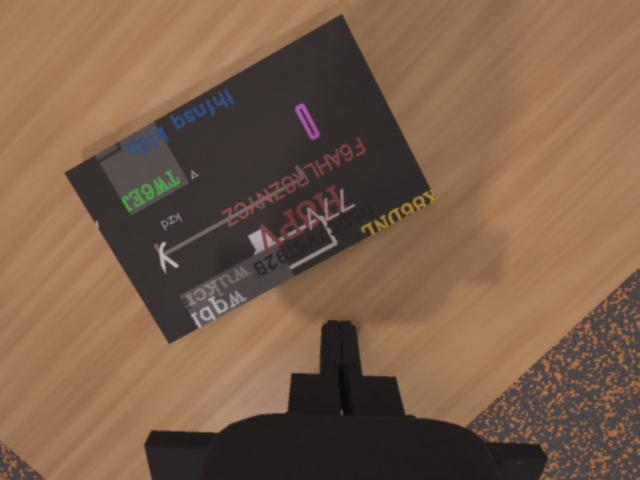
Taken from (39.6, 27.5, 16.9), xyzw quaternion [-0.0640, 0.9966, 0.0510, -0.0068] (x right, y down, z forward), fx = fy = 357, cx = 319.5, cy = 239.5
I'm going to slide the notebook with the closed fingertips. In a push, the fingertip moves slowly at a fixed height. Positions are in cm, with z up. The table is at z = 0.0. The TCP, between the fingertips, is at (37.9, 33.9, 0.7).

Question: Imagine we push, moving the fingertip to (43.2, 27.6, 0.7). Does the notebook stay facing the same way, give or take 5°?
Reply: No
